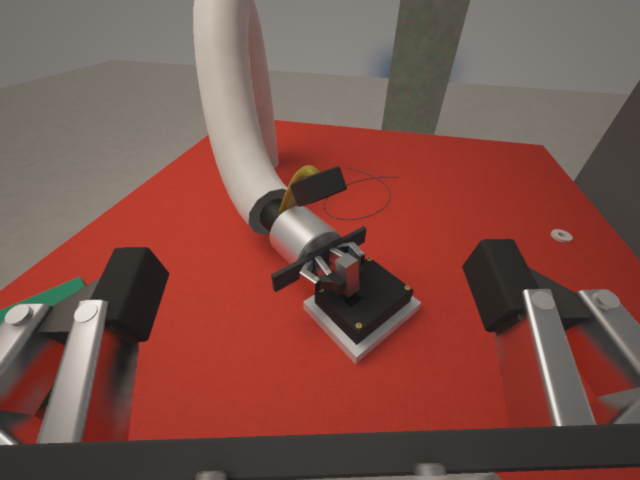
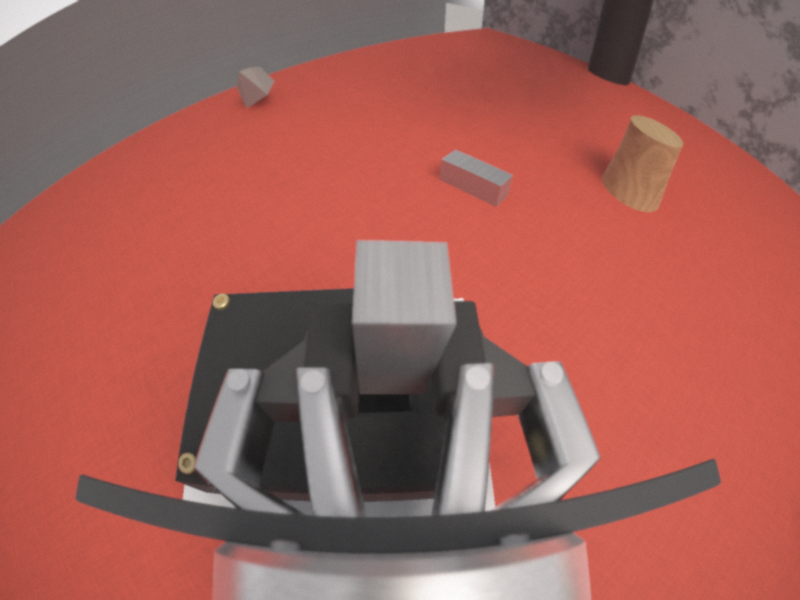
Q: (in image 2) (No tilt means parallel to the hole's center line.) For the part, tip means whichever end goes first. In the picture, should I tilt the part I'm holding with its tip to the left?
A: No
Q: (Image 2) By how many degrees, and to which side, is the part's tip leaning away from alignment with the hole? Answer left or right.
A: 3 degrees, left
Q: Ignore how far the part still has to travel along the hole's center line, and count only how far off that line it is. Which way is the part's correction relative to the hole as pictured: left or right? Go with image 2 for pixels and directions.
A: Left
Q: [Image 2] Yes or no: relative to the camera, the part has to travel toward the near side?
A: No
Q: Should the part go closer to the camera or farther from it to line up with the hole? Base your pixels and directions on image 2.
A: Farther
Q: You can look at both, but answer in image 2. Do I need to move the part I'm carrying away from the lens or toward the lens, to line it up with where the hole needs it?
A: I need to move it away from the lens.
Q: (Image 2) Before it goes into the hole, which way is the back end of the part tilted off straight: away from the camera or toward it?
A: The back end is tilted 8° toward the camera.
